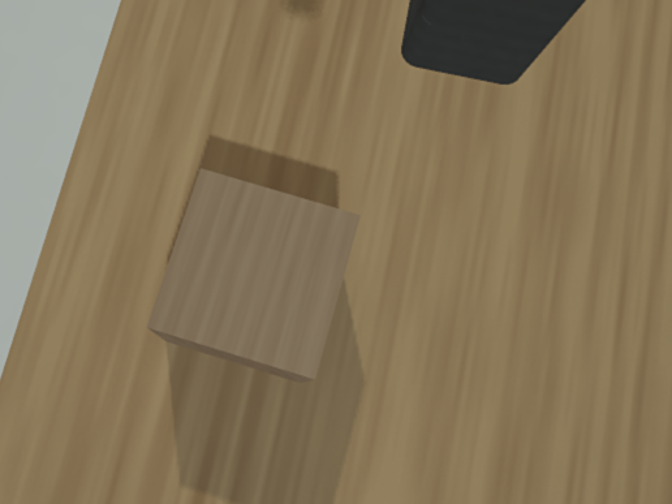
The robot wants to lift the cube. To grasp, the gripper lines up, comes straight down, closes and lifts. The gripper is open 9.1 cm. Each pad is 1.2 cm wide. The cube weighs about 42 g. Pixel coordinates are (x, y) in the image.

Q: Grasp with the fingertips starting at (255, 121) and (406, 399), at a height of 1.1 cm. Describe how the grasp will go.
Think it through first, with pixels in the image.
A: Way in: clear.
The fingers overlap it by 3.0 cm from their tips.
They meet a corner or a slope.
That's too steep for friction to hold.
Answer: It slips out as the fingers close.
